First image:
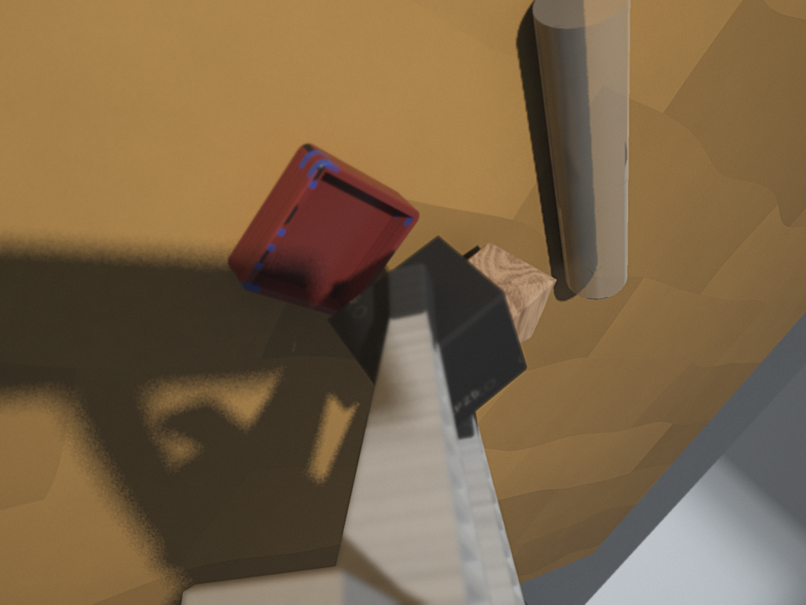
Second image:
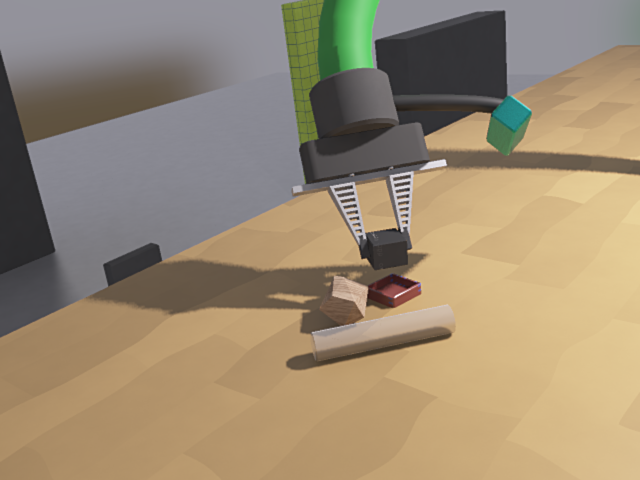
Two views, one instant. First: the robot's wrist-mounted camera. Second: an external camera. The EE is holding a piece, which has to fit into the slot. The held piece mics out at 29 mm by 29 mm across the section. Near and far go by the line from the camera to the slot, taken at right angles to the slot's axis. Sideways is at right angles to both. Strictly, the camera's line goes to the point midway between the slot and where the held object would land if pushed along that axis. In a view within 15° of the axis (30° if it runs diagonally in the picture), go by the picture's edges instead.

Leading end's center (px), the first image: [402, 313]
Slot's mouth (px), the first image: [337, 249]
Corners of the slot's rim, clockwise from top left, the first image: [325, 171], [414, 218], [346, 312], [250, 284]
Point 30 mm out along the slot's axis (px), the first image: [401, 325]
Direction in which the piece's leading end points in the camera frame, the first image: [-0.55, -0.56, 0.62]
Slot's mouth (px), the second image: [392, 284]
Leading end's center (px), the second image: [386, 261]
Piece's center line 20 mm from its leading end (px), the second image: [384, 239]
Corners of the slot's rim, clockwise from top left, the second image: [366, 286], [392, 274], [418, 283], [392, 296]
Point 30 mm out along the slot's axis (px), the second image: [389, 252]
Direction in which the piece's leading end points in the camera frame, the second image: [0.09, 0.92, 0.39]
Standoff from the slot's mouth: 24.2 mm
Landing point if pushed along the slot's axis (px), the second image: [388, 287]
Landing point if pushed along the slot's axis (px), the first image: [352, 254]
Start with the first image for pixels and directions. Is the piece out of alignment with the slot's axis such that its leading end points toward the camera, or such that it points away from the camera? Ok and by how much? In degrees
Away, 1°
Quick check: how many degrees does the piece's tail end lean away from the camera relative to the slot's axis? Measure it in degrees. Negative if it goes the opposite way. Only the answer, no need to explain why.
-1
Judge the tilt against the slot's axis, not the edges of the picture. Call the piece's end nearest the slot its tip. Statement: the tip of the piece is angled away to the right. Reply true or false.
false
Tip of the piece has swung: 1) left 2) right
1
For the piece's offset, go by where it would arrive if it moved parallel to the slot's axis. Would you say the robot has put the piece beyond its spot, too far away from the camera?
Yes
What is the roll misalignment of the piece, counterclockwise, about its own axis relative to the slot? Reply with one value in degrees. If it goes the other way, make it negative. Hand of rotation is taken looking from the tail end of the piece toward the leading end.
-27
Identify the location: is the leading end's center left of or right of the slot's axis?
Right
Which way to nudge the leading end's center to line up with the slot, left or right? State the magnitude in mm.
Left, 2.0 mm
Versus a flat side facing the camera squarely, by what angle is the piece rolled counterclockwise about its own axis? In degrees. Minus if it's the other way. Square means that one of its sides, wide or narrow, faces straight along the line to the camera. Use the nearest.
-9
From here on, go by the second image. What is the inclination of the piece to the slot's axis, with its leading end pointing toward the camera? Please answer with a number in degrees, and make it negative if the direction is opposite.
-1
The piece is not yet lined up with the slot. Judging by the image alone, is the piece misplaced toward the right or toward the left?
Toward the left
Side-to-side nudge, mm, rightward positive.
3.6 mm
